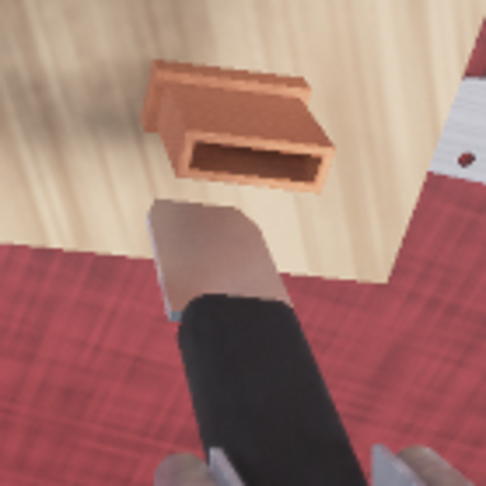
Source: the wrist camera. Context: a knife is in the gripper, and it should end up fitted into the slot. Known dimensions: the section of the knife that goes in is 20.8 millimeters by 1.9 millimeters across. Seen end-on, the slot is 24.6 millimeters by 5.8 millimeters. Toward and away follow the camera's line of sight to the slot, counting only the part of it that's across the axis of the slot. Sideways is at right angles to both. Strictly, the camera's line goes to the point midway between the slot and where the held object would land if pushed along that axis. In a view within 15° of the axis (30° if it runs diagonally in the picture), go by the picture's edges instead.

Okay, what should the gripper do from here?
Move the knife 13 mm right and 3 mm towards the camera. Then push it straight in.
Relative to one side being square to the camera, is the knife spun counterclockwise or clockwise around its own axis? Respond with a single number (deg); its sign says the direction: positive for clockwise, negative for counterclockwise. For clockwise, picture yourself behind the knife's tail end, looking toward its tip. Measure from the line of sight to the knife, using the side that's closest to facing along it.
28
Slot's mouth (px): [255, 163]
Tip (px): [196, 205]
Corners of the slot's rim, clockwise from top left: [195, 141], [323, 157], [315, 184], [188, 170]
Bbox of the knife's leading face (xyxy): [154, 198, 237, 212]
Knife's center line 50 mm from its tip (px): [245, 354]
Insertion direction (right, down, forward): [-0.02, -0.50, 0.86]
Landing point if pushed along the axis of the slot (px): [195, 204]
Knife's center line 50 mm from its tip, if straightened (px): [256, 357]
